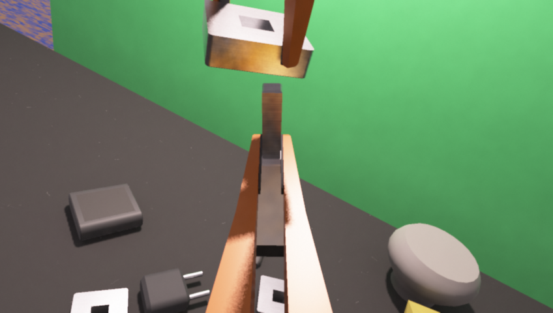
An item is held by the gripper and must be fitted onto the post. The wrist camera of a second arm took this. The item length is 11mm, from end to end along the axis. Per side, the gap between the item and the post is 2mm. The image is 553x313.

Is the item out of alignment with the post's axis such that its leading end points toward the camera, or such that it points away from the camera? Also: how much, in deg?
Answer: Away, 2°
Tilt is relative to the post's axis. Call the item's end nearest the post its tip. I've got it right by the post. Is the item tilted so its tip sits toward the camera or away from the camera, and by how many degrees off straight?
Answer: Tip away from the camera, 2°
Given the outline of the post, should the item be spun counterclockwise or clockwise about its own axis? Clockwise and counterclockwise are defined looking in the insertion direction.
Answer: Clockwise
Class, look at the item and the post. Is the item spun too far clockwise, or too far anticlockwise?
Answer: anticlockwise
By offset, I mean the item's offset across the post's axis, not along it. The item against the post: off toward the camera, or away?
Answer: away
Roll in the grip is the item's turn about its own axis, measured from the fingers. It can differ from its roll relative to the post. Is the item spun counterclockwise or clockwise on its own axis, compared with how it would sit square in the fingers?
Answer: Clockwise
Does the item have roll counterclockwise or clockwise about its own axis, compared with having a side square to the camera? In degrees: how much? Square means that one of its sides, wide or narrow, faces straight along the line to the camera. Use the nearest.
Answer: Counterclockwise, 12°
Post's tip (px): (272, 86)
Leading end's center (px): (250, 51)
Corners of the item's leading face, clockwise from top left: (201, 26), (285, 40), (306, 79), (204, 66)
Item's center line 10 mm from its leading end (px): (255, 25)
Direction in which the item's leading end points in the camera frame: [-0.23, 0.76, 0.62]
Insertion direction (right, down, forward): [-0.02, 0.79, 0.61]
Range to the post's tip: 13.3 cm
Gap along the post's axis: 12.1 mm
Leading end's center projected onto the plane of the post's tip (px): (251, 81)
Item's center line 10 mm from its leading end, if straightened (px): (250, 24)
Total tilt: 12°
